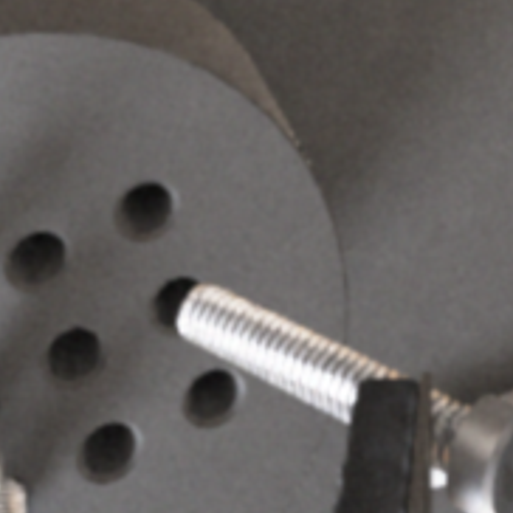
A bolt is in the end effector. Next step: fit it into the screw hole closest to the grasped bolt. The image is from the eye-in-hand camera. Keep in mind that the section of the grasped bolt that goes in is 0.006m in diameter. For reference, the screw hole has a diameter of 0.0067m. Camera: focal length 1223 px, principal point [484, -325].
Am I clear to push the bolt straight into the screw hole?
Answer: Not yet. Tilt the bolt's rear end 33 degrees left and 11 degrees to the near side, pivoting on its tip. Move the bolt 2.9 mm left and 0.9 mm to the near side. Then guide it straight in.
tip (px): [198, 309]
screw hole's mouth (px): [146, 210]
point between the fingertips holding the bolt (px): [484, 453]
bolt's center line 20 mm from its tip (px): [336, 379]
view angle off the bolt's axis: 51 degrees
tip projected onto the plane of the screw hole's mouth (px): [170, 208]
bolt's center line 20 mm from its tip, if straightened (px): [227, 417]
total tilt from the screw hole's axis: 35 degrees
